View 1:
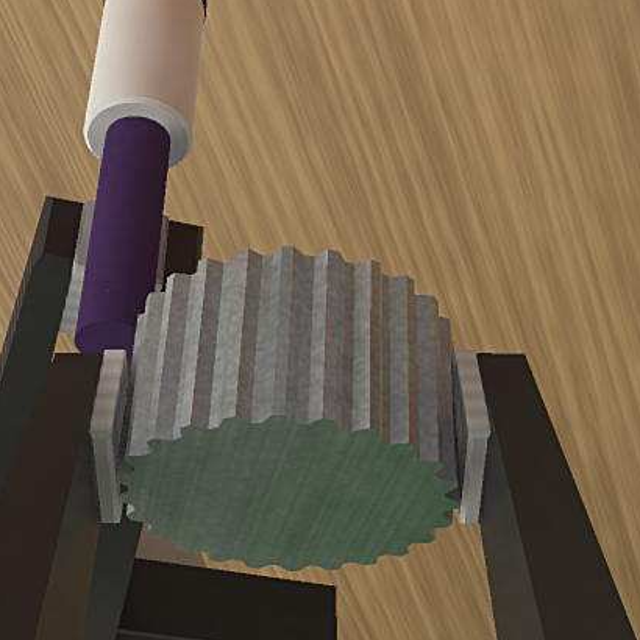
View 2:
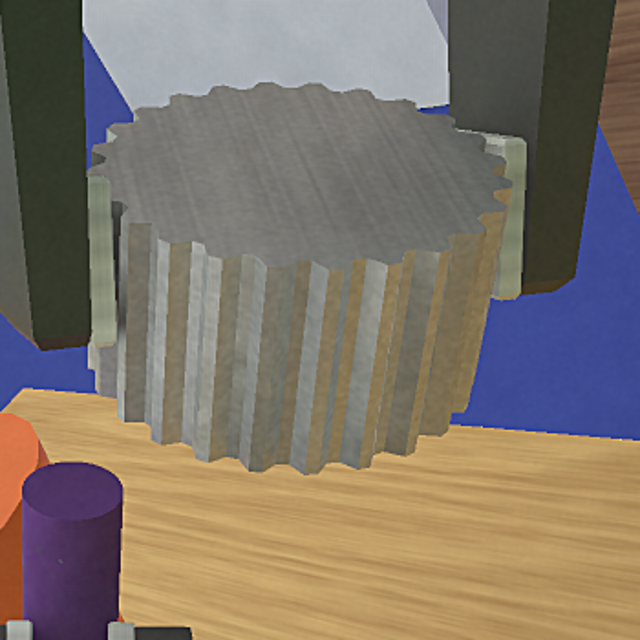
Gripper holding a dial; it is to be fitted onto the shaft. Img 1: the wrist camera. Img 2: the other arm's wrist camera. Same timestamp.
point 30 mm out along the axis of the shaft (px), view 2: (77,168)
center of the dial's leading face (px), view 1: (294,342)
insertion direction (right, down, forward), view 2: [0.00, 0.81, 0.58]
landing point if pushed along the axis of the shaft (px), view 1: (295,304)
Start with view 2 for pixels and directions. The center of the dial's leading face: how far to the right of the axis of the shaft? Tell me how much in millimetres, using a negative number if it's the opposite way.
17.7
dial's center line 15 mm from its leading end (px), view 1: (288,462)
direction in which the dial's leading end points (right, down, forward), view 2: [0.02, 0.78, 0.62]
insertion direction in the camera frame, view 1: [0.01, -0.77, 0.63]
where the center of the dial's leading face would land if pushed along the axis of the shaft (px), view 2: (272,408)
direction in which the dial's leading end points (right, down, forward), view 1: [0.04, -0.80, 0.60]
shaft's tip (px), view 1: (111,343)
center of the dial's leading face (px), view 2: (277,359)
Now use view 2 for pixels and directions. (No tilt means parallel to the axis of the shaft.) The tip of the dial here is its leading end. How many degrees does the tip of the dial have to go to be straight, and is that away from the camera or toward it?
3°, toward the camera
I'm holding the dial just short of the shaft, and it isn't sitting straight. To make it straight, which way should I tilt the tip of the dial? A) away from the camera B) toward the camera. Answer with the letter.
B
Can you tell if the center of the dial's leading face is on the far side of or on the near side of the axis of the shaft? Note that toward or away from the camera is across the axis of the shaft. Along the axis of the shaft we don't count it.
far side
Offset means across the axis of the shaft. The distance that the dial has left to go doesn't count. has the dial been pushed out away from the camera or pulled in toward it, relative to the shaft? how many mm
pushed out away from the camera, 15.5 mm
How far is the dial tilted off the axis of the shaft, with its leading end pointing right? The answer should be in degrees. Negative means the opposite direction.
1
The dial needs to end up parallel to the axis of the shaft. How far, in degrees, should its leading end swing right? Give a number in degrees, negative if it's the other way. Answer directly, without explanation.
-1
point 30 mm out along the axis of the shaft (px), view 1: (81,576)
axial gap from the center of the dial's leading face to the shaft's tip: 5.4 mm
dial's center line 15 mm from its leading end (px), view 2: (292,213)
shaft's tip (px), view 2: (72,489)
